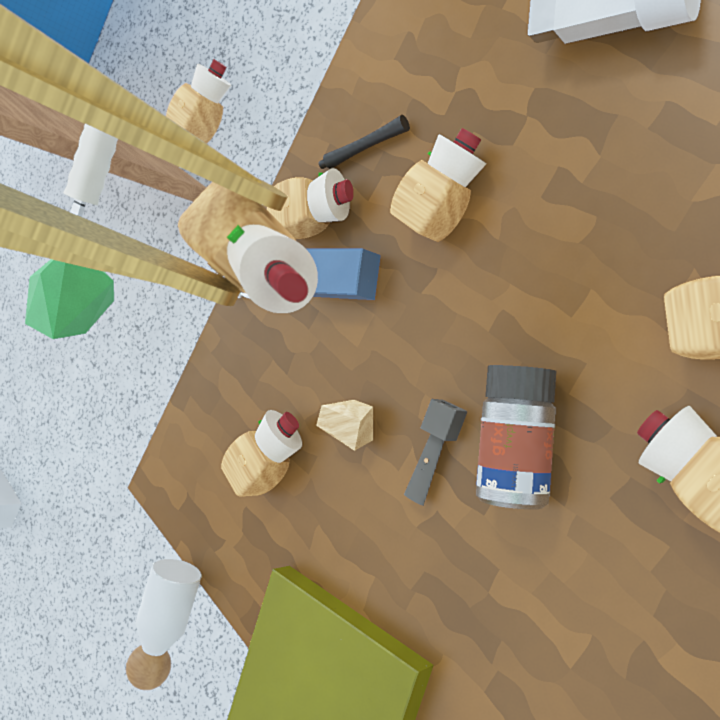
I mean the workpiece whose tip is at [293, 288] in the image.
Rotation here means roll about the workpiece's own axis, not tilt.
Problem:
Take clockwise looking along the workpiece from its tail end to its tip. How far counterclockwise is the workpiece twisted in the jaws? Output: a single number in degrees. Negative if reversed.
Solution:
19.8
